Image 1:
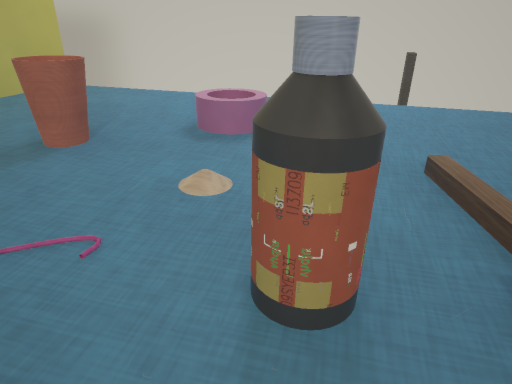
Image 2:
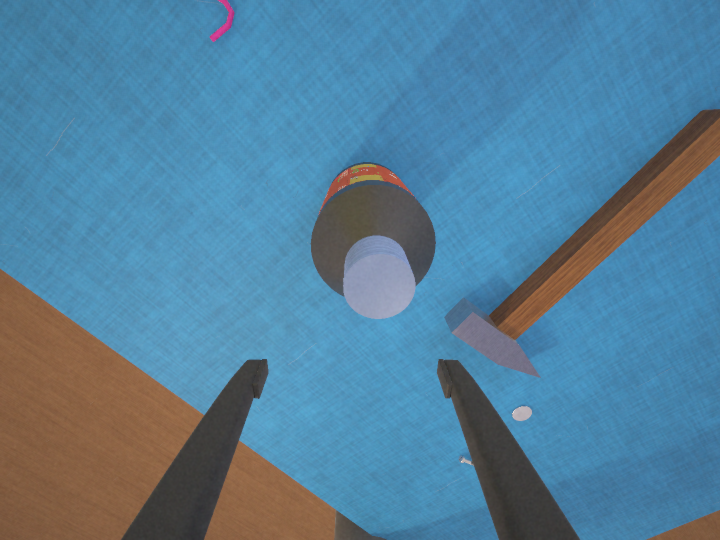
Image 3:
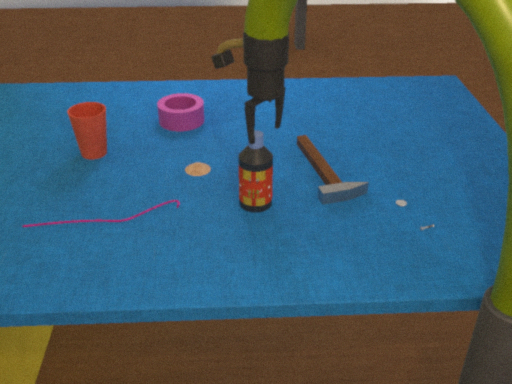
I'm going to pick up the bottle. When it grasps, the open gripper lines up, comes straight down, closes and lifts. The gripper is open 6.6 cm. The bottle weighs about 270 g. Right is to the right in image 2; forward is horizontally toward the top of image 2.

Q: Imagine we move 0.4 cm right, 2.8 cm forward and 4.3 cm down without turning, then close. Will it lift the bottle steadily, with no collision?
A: Yes.
